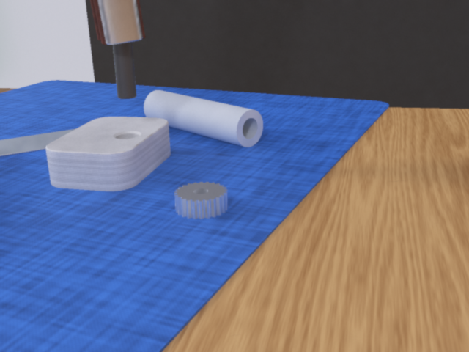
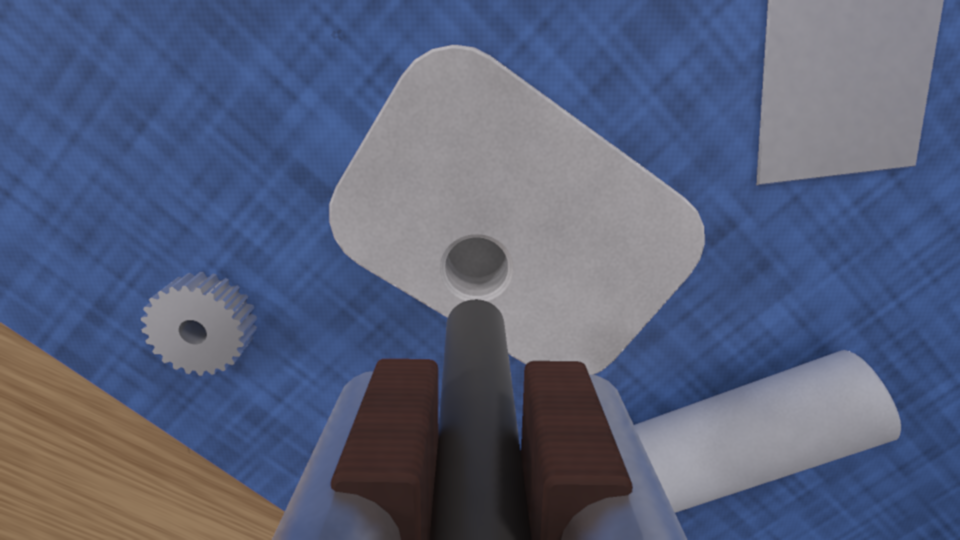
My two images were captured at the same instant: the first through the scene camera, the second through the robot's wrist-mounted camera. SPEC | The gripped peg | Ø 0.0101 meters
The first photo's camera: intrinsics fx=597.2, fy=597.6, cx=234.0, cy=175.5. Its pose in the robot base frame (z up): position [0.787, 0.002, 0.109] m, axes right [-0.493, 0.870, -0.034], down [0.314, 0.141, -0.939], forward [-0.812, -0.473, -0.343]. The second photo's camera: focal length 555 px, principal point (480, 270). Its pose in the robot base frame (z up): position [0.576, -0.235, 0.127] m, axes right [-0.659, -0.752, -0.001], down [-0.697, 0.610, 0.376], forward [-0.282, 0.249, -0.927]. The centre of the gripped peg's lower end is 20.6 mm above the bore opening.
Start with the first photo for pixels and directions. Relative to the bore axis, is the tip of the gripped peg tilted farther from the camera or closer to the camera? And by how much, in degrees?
Closer, 1°
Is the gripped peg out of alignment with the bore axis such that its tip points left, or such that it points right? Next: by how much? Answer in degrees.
0°
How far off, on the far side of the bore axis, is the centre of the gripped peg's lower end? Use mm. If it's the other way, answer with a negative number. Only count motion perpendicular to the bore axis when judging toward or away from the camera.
0.2
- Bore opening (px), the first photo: (127, 134)
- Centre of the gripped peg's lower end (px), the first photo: (127, 97)
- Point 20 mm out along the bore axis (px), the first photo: (123, 98)
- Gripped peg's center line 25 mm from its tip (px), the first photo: (122, 50)
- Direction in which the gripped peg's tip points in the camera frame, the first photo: [0.03, 0.95, 0.32]
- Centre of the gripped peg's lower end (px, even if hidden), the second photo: (475, 323)
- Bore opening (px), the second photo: (476, 269)
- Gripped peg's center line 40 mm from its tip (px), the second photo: (479, 497)
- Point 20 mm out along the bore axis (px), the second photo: (475, 312)
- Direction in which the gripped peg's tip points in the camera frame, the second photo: [-0.02, -0.39, 0.92]
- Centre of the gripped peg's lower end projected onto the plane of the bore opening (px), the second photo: (476, 277)
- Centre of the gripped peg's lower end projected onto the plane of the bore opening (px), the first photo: (130, 134)
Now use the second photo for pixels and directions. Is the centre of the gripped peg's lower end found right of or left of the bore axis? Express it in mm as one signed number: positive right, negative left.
0.0
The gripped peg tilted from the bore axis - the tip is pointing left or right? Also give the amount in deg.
Left, 1°
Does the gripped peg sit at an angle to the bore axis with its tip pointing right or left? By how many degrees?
Left, 1°
